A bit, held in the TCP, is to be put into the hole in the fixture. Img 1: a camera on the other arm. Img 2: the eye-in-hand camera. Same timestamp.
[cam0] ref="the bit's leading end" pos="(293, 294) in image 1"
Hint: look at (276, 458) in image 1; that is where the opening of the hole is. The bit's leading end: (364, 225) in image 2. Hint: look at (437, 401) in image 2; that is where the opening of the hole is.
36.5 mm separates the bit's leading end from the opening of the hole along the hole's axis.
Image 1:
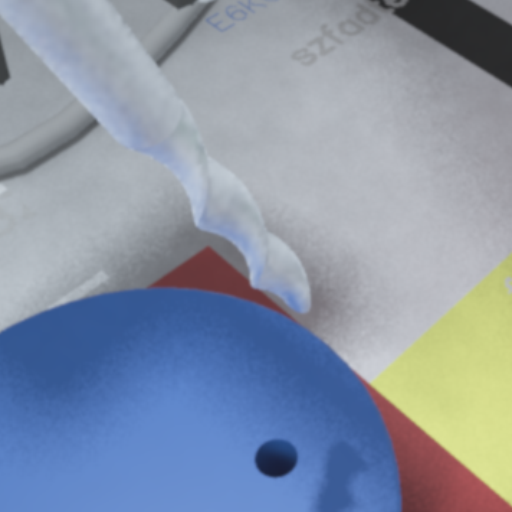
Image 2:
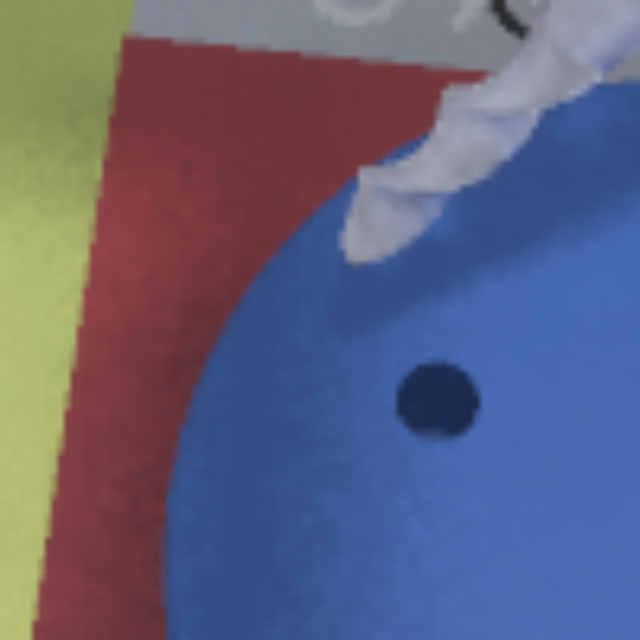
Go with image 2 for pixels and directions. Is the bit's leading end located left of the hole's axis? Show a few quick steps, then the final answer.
Lower end at (364, 225), hole at (437, 401)
Gap along the axis ≈ 36.5 mm
Pushed straight in, it lands at (355, 392)
Its miss has a component of 82.6 px left
Scale that way ≈ 12.49 px/mm
Offset = 82.6 / 12.49 = 6.6 mm
So: Yes

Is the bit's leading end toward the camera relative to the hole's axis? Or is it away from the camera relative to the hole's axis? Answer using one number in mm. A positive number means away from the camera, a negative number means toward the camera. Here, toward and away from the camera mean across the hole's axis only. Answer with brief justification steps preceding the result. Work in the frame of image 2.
Image 2: lower end at (364, 225), hole at (437, 401)
Image 1: lower end at (293, 294), hole at (276, 458)
Let g be the gap along the axis, d the offset away from image 2's camera, and s the offset to the right in image 2
s ≈ -6.6 mm
In image 2 it looks 11.5 mm out along the axis: 0.32 g + 0.95 d + 0.04 s = 11.5
In image 1 it looks 19.3 mm out along the axis: 0.44 g - 0.75 d - 0.5 s = 19.3
Solving: g = 36.5 mm, d = 0.1 mm
So: +0.1

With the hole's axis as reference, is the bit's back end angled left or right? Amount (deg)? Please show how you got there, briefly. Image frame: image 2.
Lower end at (364, 225)
30 mm back along its center line: (531, 74)
If it were straight, that would be at (373, 50)
The difference has a component of 159.6 px right
At about 15.85 px/mm, that's 159.6 / 15.85 = 10.1 mm
Its back end leans asin(10.1 / 30) = 20° that way, so its lower end points left
So: Right, 20°
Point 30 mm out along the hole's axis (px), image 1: (257, 354)
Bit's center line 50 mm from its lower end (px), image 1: (74, 29)
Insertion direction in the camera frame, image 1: [-0.07, 0.54, 0.84]
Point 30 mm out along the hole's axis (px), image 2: (453, 268)
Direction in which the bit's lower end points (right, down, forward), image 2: [-0.36, 0.44, 0.82]
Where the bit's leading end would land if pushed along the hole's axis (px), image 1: (307, 431)

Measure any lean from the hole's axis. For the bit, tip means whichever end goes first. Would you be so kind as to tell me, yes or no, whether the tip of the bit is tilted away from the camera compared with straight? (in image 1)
Yes

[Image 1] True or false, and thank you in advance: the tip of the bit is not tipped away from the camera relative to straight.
False

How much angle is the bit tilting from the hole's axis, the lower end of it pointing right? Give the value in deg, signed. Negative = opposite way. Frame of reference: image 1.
+16
